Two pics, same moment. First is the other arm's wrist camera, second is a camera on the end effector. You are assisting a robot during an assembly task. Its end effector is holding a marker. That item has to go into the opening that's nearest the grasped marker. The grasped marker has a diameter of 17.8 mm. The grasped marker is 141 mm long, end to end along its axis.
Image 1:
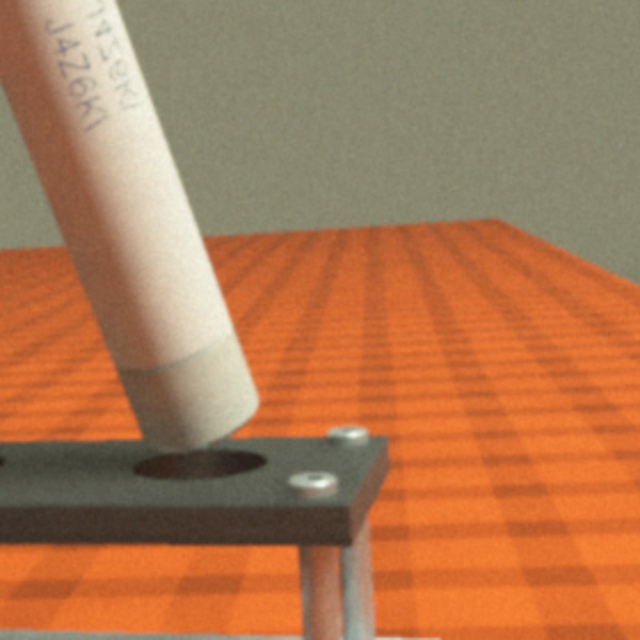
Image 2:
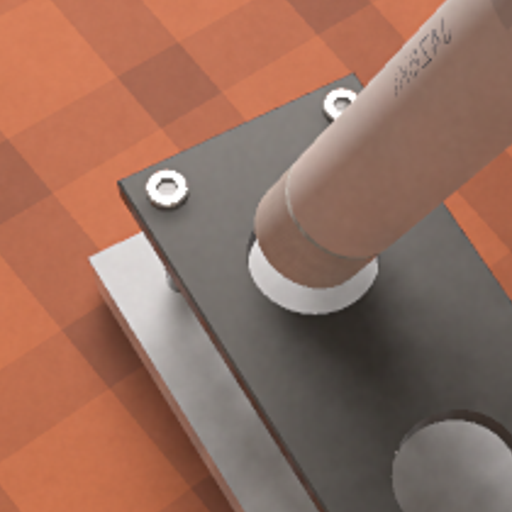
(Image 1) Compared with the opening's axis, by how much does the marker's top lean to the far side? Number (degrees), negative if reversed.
-14
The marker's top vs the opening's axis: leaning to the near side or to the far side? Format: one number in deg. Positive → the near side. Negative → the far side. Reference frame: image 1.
14
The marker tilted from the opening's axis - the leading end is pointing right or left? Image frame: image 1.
right
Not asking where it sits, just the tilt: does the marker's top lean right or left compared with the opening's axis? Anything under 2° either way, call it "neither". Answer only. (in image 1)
left
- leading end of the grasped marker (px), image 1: [202, 423]
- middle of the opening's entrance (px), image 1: [199, 464]
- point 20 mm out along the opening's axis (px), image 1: [189, 328]
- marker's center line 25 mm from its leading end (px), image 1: [144, 269]
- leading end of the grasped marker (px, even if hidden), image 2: [309, 235]
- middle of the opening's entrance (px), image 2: [314, 253]
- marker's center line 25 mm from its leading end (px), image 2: [380, 168]
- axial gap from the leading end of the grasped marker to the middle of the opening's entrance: 5.9 mm
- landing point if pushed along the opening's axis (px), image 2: [308, 251]
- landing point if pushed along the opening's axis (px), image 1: [205, 463]
